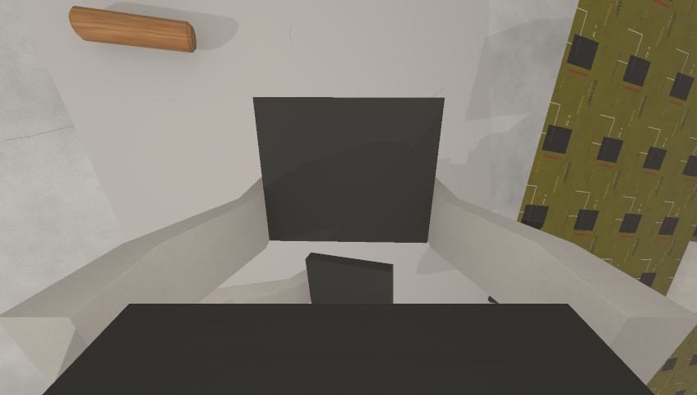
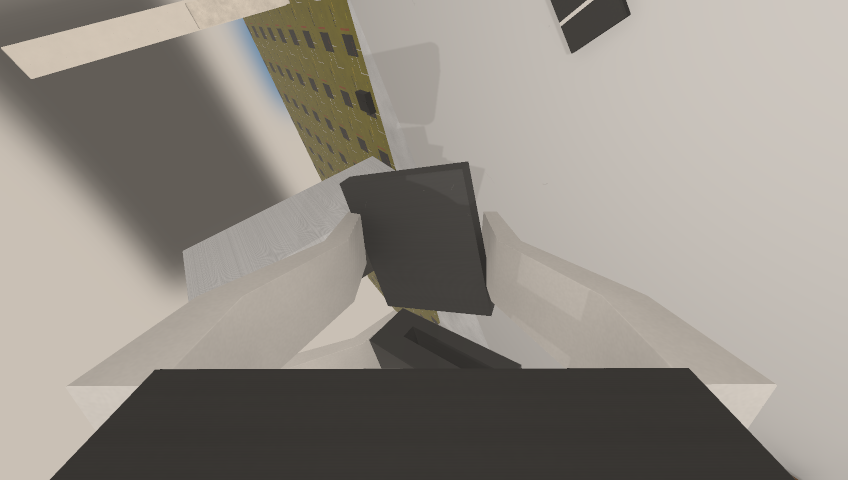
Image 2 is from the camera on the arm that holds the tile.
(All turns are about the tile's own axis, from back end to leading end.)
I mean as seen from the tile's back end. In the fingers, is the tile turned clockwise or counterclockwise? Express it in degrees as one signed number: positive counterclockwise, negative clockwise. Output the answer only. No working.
-23

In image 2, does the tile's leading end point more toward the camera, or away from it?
away

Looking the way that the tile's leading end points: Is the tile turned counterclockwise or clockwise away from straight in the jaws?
clockwise

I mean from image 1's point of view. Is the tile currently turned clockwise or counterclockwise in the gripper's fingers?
counterclockwise

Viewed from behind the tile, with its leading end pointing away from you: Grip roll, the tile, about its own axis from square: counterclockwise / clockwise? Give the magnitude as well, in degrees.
clockwise, 23 degrees
